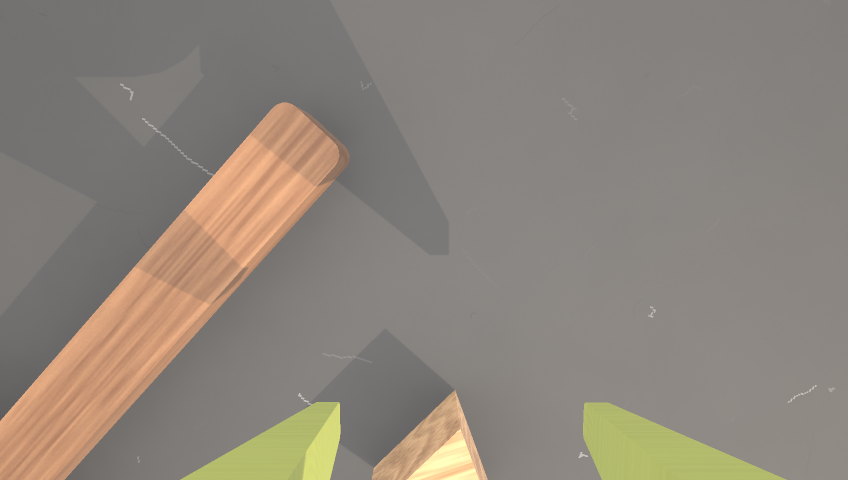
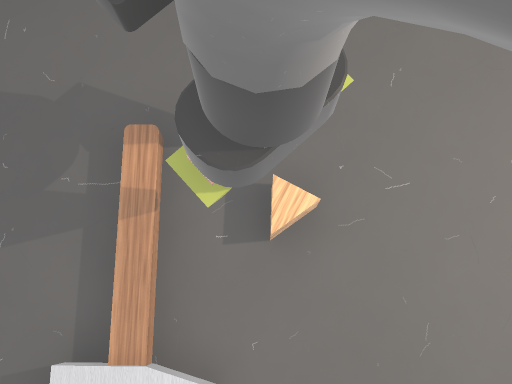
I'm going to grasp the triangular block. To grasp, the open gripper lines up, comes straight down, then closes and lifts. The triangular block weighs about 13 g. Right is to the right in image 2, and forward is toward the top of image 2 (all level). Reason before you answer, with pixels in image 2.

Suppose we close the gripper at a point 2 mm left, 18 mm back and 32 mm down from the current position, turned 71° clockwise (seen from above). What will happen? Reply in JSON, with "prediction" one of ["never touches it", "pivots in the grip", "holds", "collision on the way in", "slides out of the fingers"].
Open fingertips: (217, 168) and (296, 211)
Their height above the table: 17 mm
Way in: a finger hits the triangular block at (304, 210).
Answer: {"prediction": "collision on the way in"}
